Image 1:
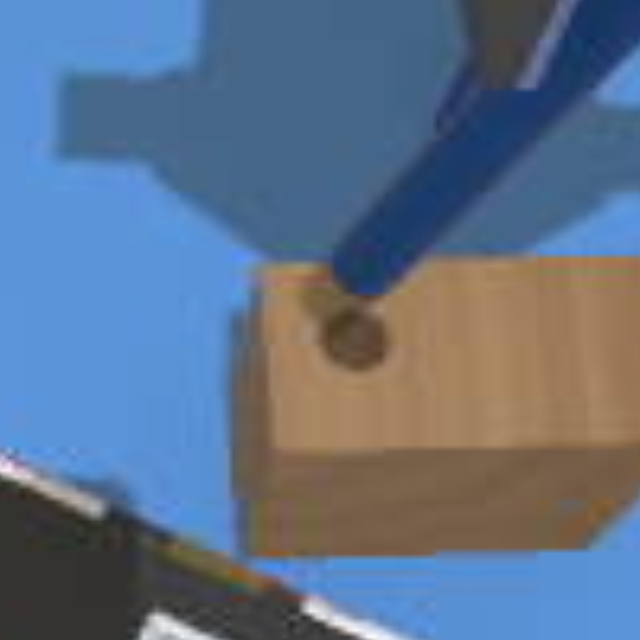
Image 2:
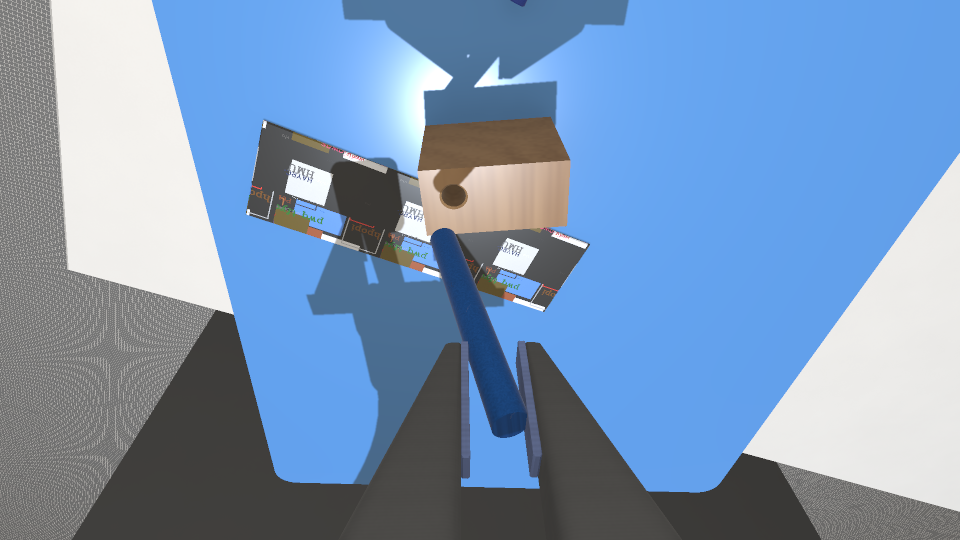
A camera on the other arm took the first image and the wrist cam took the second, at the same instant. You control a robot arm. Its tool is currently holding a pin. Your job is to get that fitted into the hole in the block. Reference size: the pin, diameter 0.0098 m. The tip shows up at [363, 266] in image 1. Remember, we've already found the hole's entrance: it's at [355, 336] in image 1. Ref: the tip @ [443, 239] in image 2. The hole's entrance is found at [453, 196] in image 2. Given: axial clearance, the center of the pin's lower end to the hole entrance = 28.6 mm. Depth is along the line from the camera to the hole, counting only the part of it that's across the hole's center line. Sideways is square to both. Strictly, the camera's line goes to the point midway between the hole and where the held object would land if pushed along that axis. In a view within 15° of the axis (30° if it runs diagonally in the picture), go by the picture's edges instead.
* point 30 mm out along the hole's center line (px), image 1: [391, 243]
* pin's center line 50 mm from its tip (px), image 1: [541, 80]
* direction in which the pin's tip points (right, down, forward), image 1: [-0.27, 0.31, 0.91]
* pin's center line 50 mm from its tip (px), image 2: [477, 331]
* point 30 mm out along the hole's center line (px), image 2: [452, 234]
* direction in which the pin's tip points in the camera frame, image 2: [-0.26, -0.59, 0.76]
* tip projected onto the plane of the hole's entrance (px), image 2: [445, 202]
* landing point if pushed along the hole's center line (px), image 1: [331, 352]

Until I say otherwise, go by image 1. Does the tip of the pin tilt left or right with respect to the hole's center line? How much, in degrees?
left, 12.7 deg

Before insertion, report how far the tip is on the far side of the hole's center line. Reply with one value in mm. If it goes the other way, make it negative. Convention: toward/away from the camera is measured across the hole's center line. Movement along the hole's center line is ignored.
-4

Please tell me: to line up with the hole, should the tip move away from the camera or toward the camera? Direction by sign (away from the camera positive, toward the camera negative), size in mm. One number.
+4

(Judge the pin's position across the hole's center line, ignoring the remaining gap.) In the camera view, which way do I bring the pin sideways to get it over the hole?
To the right

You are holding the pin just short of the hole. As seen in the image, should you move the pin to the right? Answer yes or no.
Yes
